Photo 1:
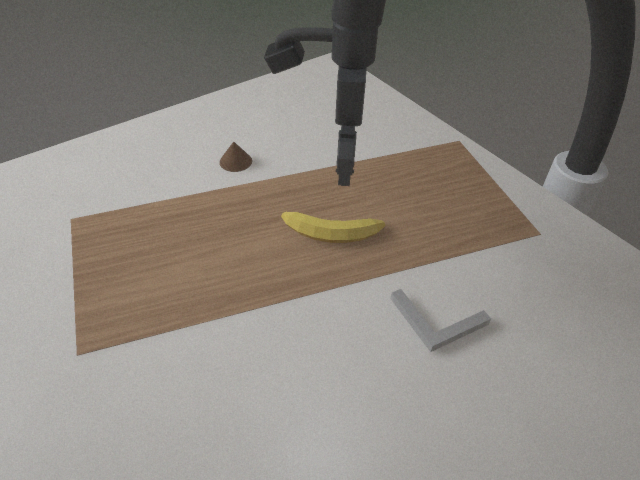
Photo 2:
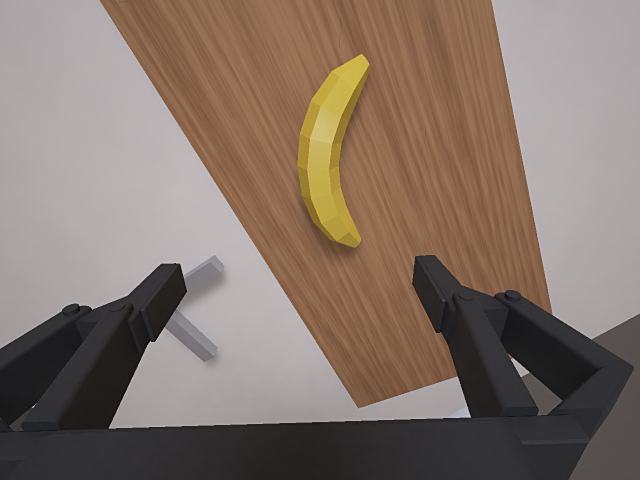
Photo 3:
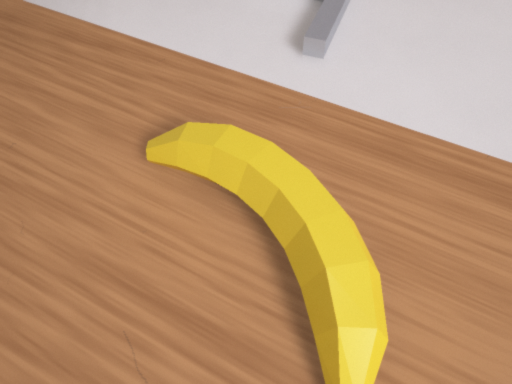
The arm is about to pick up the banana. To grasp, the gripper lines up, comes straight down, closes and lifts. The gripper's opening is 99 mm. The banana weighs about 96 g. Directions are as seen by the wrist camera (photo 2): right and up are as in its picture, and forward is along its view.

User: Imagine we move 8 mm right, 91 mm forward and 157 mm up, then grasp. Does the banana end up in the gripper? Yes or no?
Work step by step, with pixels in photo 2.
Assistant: Open fingertips: (249, 44) and (386, 39)
Their height above the table: 15 mm
Way in: clear.
Between the pads: nothing. They close 7 mm to the side of it.
Answer: No

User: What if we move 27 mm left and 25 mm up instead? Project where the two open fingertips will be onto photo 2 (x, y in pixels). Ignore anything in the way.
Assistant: (121, 219) and (350, 212)

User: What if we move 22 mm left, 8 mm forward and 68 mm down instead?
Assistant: (144, 422) and (360, 416)

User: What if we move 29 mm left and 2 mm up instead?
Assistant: (116, 273) and (345, 266)

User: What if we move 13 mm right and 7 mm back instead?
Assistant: (207, 279) and (449, 271)

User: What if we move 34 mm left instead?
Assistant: (104, 277) and (333, 270)

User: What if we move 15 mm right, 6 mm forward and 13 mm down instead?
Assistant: (224, 304) and (443, 298)

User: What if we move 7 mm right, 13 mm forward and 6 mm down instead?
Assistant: (210, 287) and (420, 280)

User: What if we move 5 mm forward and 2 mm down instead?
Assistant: (189, 280) and (409, 273)
